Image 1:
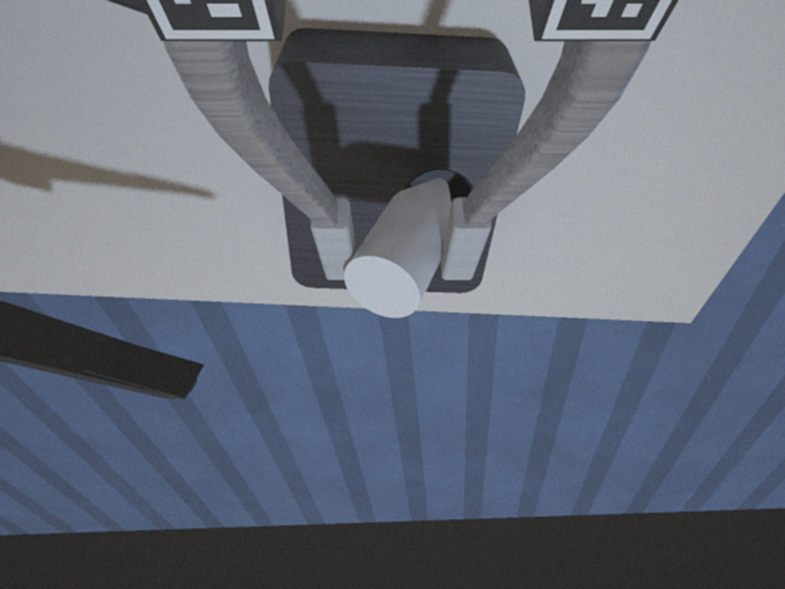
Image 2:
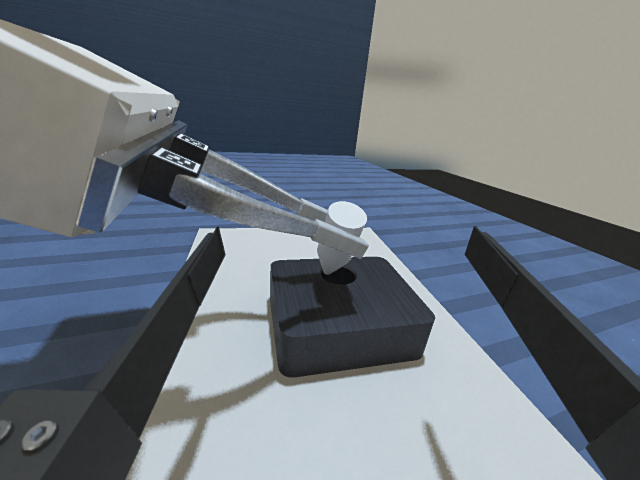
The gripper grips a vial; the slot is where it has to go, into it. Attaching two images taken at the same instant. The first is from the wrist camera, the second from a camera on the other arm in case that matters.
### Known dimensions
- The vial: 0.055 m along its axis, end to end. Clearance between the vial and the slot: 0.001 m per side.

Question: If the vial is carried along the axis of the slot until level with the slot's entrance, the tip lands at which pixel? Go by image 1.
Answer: (439, 181)
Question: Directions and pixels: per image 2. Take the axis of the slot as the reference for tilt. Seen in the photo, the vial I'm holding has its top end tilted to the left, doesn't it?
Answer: No
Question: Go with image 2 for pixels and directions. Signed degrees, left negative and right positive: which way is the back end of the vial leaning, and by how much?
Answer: +9°
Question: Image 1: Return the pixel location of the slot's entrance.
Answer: (438, 202)
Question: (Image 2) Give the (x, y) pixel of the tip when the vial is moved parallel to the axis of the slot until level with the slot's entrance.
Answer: (326, 274)
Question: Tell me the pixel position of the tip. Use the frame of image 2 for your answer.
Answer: (327, 271)
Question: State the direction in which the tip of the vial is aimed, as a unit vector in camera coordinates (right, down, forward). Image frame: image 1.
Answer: [0.36, -0.67, 0.65]
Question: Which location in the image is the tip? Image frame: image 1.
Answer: (440, 185)
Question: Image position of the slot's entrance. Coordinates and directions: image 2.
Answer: (338, 273)
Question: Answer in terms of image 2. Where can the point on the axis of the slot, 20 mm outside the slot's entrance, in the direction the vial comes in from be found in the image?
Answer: (341, 249)
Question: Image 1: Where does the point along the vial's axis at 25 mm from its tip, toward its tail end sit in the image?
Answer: (416, 226)
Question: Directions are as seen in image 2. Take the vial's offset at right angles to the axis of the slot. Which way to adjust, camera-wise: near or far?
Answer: Far.
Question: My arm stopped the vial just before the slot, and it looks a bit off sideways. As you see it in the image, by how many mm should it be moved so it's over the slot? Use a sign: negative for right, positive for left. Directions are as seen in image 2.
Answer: -8 mm
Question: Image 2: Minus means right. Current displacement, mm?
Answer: 8 mm
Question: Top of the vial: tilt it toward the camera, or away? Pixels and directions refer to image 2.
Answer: Away
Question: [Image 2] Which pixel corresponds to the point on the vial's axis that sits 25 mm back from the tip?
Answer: (335, 248)
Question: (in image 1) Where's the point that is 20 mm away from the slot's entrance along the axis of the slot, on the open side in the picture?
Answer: (441, 235)
